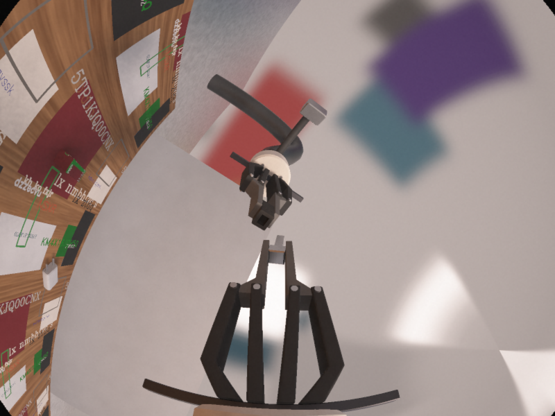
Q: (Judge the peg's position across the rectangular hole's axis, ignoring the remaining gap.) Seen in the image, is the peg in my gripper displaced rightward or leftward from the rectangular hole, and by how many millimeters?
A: Rightward, 17 mm
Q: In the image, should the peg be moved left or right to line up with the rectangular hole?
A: Left
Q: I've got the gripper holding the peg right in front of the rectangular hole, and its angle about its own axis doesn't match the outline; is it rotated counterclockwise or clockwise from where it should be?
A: It's rotated 33° counterclockwise from where it should be.
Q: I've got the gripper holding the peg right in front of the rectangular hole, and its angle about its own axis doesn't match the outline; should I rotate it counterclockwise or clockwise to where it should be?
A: Rotate it 33° clockwise.
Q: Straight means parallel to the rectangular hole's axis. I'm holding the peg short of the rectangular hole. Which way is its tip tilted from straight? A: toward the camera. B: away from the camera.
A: B
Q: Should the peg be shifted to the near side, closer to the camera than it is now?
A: Yes
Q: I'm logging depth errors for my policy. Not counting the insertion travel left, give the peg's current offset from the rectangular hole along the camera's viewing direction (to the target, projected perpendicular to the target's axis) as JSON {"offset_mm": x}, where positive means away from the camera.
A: {"offset_mm": 14}
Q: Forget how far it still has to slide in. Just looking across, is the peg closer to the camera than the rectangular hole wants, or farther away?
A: farther away
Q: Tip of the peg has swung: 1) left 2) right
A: 2
